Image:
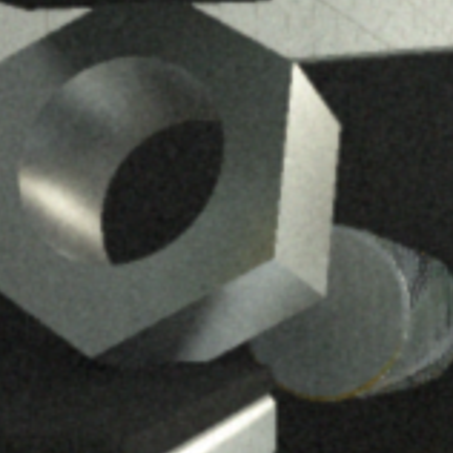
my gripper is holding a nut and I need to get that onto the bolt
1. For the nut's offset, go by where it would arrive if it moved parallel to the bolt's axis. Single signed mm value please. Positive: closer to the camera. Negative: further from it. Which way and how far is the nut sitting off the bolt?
-11.5

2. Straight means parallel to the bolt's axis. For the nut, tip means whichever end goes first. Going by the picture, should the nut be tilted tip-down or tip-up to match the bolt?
tip-up

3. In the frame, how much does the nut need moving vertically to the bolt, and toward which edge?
6.7 mm, toward the bottom edge

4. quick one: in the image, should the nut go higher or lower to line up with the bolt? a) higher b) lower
b
